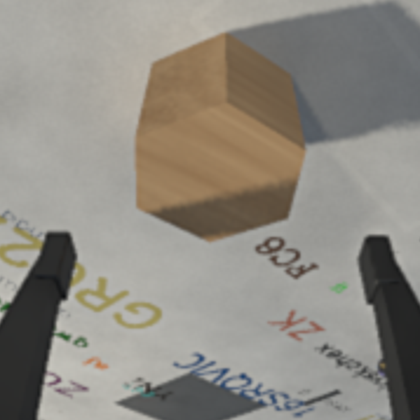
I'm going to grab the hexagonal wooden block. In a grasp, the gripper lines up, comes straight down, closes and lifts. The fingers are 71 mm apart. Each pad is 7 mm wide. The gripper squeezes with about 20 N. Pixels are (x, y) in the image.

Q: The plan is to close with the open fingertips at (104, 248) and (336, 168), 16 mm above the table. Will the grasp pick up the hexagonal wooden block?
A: No
